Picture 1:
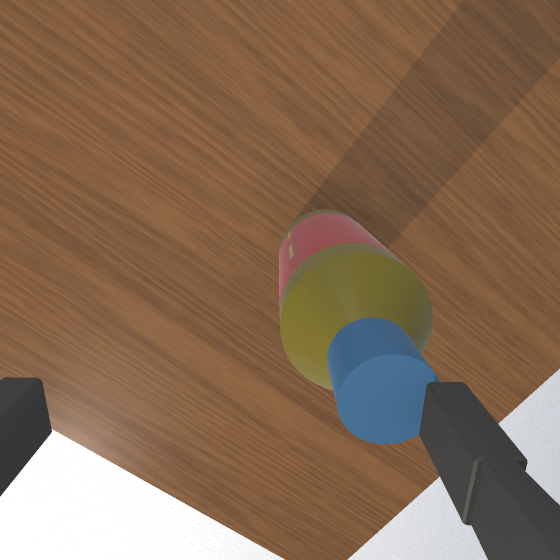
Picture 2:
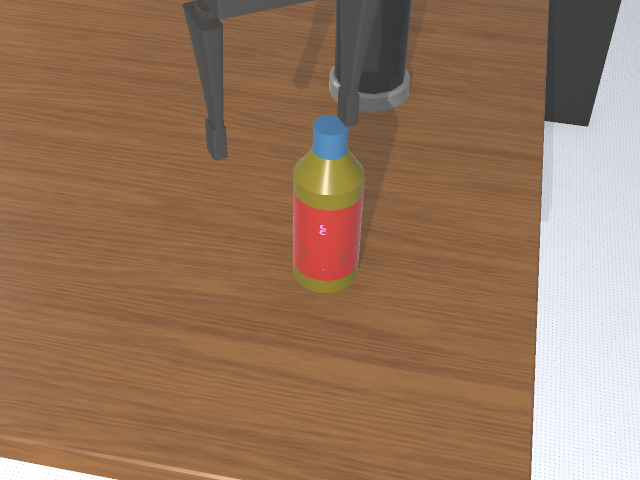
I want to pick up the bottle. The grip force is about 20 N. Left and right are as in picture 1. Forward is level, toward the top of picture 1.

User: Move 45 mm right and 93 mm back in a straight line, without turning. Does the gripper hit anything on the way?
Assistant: No
